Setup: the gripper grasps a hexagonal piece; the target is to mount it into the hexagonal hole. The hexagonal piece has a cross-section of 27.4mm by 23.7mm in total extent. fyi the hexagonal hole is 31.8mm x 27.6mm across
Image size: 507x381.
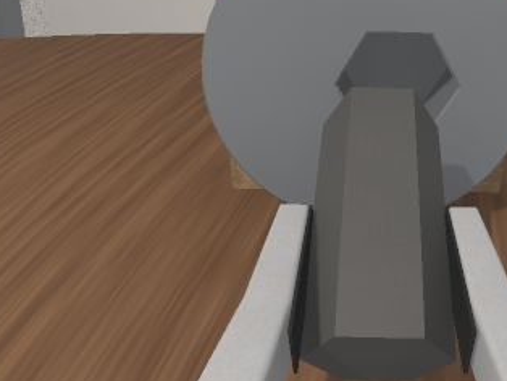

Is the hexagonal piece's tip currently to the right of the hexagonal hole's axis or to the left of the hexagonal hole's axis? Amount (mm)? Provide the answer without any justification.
5.0 mm left

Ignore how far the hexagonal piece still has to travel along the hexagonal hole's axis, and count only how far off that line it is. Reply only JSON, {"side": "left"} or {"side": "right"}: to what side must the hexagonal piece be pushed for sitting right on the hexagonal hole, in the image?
{"side": "right"}

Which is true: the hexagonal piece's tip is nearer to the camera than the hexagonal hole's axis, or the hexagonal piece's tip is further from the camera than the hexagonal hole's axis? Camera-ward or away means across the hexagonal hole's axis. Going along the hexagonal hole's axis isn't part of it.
further

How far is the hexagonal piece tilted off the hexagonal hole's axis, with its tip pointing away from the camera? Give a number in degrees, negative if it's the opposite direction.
-21

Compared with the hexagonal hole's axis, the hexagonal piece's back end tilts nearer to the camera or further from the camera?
further

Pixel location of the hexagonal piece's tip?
(380,125)

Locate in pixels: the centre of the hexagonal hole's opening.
(398,86)

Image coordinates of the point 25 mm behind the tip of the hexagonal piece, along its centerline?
(379,211)

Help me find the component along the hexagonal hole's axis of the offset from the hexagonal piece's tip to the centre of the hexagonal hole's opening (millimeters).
13.4

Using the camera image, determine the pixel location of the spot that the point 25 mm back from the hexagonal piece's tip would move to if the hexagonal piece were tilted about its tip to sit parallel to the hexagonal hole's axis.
(383,178)

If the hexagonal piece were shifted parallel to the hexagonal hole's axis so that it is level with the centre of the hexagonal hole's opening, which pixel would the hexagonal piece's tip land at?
(380,104)

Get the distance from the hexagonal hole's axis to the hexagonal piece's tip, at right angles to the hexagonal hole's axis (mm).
6.9
